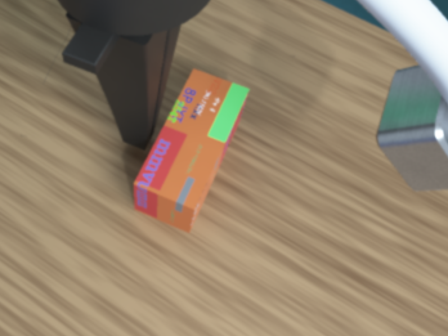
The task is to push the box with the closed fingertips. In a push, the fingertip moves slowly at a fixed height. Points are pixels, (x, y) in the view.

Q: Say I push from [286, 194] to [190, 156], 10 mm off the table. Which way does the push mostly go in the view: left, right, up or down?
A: left

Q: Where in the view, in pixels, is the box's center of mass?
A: [191, 150]

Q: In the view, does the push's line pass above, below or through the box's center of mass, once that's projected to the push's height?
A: Through it

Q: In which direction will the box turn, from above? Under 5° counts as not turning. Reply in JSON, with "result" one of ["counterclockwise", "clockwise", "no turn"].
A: {"result": "no turn"}
